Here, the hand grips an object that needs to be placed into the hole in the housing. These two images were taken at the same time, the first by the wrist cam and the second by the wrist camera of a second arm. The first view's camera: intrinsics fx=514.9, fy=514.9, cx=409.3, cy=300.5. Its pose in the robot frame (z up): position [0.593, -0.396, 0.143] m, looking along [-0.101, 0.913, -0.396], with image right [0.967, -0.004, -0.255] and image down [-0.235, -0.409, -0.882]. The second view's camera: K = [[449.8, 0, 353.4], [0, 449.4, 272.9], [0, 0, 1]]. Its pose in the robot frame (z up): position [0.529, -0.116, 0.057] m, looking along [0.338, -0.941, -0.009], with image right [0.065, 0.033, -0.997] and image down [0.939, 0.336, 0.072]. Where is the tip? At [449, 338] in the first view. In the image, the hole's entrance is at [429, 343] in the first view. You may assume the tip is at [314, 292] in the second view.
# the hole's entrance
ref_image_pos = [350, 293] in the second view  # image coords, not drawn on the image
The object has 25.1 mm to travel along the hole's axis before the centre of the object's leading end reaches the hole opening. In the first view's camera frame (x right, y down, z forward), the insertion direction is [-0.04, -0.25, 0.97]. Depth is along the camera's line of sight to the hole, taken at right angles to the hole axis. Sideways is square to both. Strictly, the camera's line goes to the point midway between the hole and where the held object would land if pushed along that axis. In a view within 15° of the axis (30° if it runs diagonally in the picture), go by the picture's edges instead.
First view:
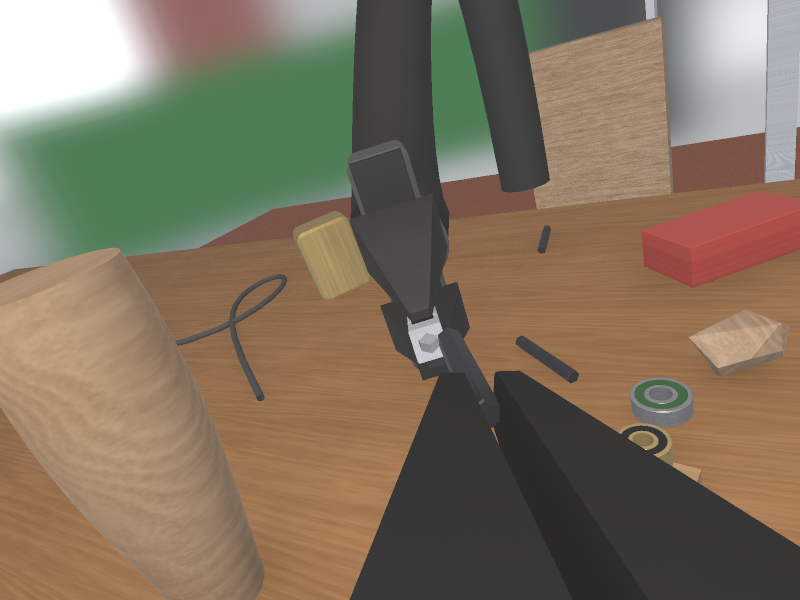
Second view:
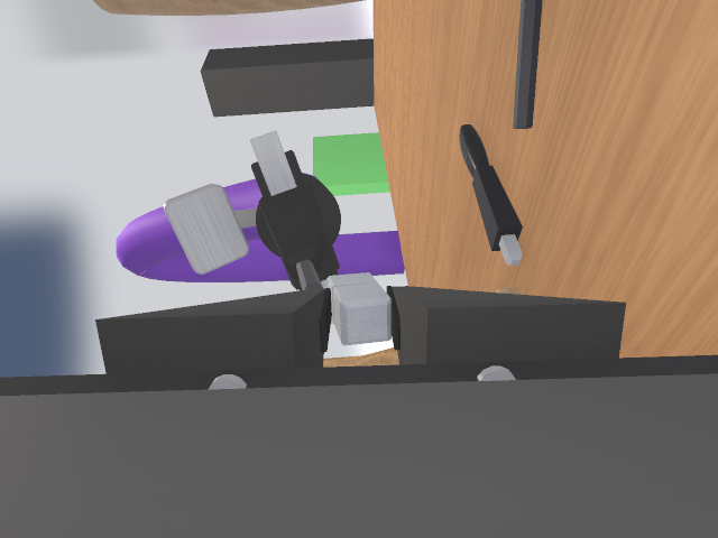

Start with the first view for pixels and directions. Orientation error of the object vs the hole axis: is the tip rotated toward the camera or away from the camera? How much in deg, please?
0 degrees
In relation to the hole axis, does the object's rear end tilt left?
No
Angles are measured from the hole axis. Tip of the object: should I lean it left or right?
Right.
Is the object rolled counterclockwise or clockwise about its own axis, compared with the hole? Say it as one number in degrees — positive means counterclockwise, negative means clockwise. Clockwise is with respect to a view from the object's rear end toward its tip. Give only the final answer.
-9
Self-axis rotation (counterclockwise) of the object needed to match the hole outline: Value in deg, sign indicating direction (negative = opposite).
9
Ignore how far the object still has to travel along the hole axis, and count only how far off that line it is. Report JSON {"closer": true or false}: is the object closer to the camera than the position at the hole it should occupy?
{"closer": true}
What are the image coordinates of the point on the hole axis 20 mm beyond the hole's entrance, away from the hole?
[433, 364]
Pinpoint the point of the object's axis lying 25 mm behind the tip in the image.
[463, 369]
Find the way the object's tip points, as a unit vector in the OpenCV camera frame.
[-0.07, -0.24, 0.97]
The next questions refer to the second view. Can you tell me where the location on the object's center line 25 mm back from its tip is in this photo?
[308, 276]
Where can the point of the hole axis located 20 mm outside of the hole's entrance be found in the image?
[340, 275]
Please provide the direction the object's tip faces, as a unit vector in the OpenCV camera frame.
[0.17, 0.21, -0.96]
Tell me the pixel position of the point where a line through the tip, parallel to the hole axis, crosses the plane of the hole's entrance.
[321, 318]
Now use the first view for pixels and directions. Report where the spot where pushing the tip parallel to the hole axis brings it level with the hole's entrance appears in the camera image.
[441, 314]
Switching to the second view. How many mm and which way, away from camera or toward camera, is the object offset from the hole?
4 mm away from the camera.
